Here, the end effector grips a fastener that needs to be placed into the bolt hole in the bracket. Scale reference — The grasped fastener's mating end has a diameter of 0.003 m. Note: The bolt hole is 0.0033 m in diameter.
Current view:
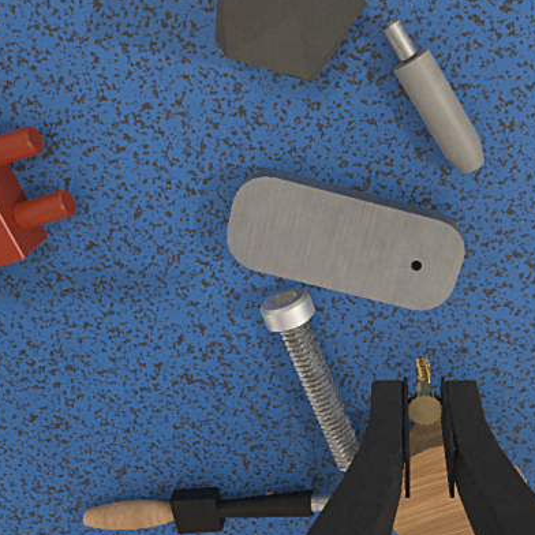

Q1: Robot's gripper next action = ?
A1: It's lined up and straight, so slide it straight in.

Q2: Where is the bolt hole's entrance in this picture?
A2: [416, 265]

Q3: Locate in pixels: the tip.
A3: [422, 362]

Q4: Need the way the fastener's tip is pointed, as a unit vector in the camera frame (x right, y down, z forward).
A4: [0.01, -0.40, 0.92]
